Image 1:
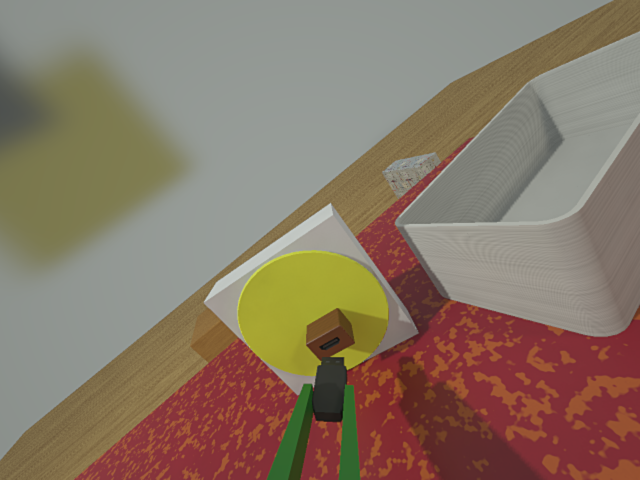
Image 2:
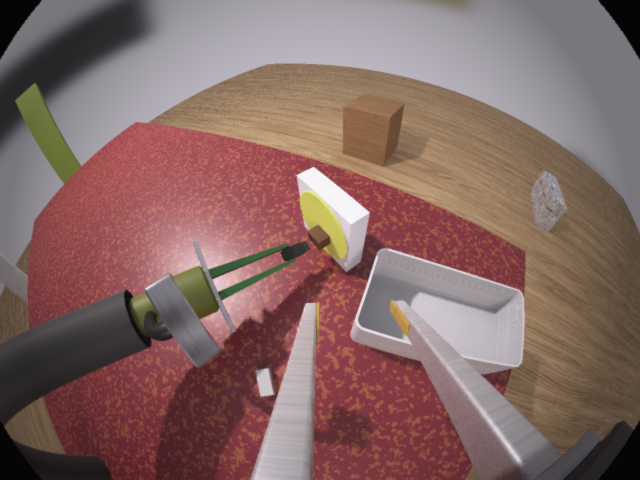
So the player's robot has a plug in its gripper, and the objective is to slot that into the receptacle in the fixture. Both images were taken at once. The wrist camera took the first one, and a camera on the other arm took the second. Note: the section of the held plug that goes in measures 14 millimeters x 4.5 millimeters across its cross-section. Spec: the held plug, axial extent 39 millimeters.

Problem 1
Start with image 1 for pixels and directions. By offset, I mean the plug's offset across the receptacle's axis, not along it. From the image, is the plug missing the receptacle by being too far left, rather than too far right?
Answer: No
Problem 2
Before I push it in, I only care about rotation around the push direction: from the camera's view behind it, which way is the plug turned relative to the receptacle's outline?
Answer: Clockwise
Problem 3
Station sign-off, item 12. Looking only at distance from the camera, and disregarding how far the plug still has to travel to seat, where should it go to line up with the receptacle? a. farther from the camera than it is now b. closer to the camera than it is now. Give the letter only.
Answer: b
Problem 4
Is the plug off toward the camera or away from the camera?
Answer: away from the camera
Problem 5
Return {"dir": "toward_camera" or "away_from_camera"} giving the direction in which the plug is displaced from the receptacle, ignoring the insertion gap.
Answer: {"dir": "away_from_camera"}
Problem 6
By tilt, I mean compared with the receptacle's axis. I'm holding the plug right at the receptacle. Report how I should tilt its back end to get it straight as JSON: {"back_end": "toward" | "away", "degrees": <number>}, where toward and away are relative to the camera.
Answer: {"back_end": "away", "degrees": 2.9}
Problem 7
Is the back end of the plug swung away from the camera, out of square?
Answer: No
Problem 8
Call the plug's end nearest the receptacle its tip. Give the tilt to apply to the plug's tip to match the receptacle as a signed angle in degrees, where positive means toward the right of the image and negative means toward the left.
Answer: -7.1°
